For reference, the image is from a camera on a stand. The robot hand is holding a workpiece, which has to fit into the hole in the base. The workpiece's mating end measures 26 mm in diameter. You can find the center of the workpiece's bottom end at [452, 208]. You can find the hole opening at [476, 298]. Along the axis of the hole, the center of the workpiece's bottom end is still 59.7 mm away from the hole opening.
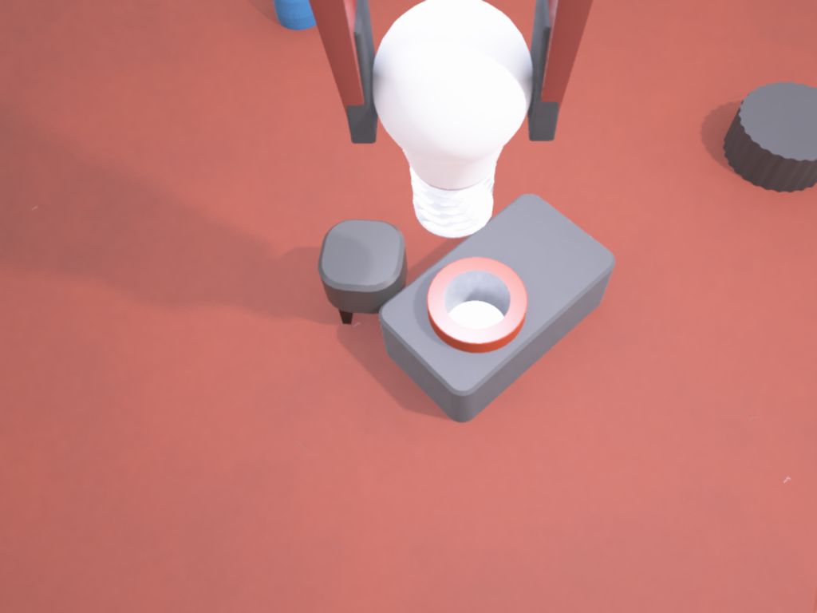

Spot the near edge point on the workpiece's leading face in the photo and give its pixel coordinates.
[451, 237]

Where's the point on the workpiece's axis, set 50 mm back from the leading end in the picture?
[452, 93]

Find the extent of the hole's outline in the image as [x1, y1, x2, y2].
[443, 270, 510, 328]

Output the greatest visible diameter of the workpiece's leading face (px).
72 px

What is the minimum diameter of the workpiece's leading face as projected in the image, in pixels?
57 px

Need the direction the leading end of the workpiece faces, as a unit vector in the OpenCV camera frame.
[0.06, 0.49, 0.87]

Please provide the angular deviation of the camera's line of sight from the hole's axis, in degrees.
30°

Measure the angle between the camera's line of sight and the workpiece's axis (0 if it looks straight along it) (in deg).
37°

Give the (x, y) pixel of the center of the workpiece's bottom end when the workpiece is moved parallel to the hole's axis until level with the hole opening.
[453, 298]
